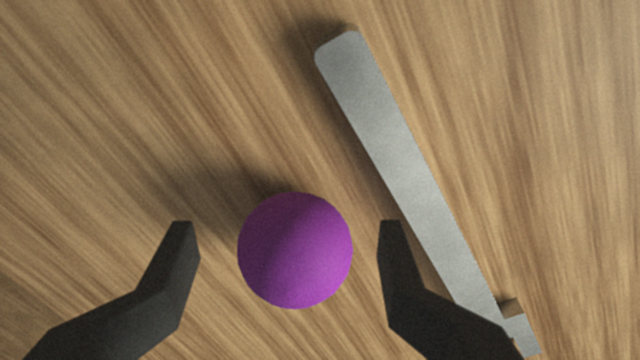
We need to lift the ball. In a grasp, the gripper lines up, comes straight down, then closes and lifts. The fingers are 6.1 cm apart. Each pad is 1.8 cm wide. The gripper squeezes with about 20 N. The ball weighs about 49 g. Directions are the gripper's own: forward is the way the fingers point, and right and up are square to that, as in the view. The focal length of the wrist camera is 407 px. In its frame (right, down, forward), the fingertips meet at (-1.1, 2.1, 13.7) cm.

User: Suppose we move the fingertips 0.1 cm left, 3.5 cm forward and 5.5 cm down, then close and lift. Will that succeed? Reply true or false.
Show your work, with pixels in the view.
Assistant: Open fingertips: (232, 275) and (358, 274)
Their height above the table: 3.0 cm
Way in: clear.
The fingers overlap it by 2.3 cm from their tips.
Width at the pads: 5.1 cm
Once gripped, the pads press on it about 15° from head-on.
Weight: about 49 g
Center of mass: (295, 248), 1.4 cm horizontally from the middle of where it's gripped
The pads can hold that.
Answer: true

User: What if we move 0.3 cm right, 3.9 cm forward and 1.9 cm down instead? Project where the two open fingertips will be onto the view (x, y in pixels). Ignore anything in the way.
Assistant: (231, 213) and (369, 212)

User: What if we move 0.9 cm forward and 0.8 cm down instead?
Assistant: (207, 240) and (372, 239)

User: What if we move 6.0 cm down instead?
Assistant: (221, 346) and (366, 345)

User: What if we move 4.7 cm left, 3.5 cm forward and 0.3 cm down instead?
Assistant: (102, 188) and (251, 187)

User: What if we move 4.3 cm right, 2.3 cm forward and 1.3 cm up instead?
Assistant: (322, 170) and (489, 170)

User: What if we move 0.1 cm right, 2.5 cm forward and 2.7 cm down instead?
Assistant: (224, 248) and (367, 247)

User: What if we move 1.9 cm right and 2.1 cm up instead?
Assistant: (248, 189) and (446, 188)

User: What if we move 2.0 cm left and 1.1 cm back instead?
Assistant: (123, 265) and (318, 264)
